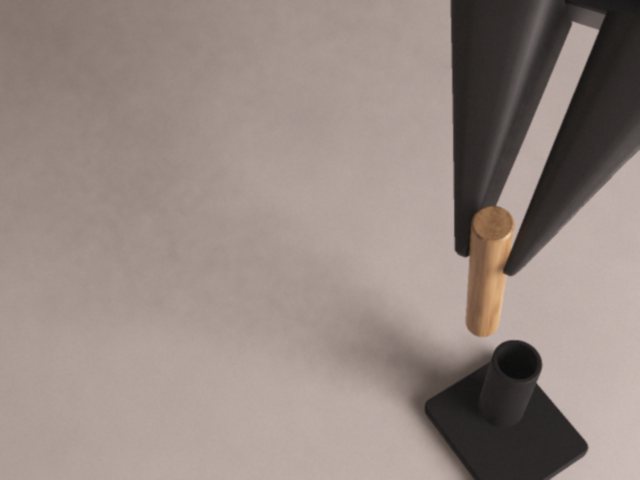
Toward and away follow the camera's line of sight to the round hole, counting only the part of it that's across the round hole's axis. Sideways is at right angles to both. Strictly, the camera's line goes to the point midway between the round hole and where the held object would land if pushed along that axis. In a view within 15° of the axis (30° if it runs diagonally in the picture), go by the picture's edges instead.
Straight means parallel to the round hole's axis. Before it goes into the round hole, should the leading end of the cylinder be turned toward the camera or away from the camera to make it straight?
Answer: toward
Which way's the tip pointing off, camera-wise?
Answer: Away from the camera.
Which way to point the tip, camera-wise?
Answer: Toward the camera.
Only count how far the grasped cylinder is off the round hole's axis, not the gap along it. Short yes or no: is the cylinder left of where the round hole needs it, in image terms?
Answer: Yes
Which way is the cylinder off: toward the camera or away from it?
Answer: Away from the camera, 1 mm.
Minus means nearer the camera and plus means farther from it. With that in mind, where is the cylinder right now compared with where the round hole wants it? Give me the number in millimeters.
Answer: +1 mm
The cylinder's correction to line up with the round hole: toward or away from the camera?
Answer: Toward
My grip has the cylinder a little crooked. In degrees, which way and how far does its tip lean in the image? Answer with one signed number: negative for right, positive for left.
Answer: -2.4°
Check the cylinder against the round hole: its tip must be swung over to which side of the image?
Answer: Left
